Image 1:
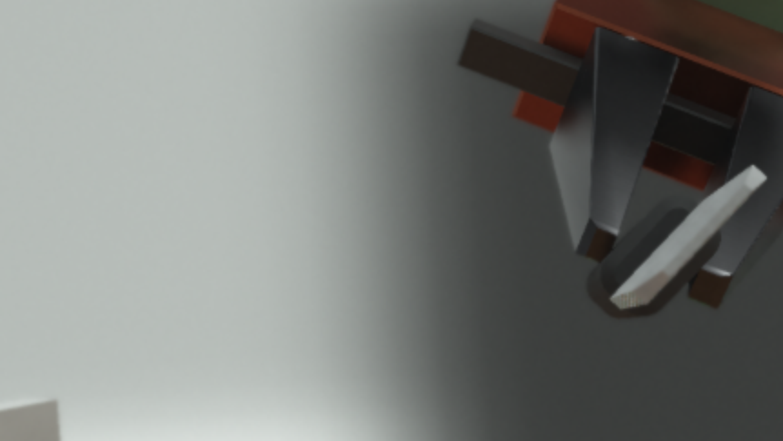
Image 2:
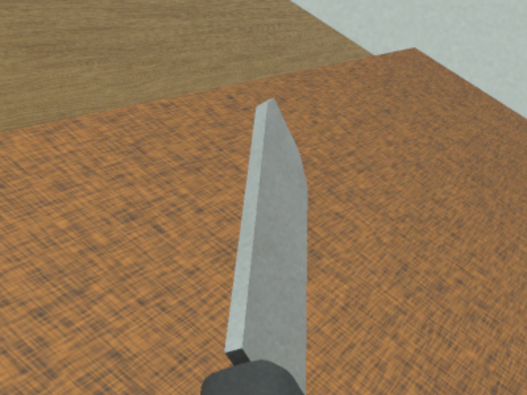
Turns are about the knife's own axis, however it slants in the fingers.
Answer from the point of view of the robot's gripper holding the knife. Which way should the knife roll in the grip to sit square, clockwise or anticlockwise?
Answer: clockwise
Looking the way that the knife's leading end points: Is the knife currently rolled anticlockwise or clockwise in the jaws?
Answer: anticlockwise
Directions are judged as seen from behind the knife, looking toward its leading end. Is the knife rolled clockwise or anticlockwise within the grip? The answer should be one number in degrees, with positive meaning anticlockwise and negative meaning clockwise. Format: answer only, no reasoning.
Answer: 21.3
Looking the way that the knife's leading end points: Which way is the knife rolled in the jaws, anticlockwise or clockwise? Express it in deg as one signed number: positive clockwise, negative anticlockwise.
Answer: -21.3
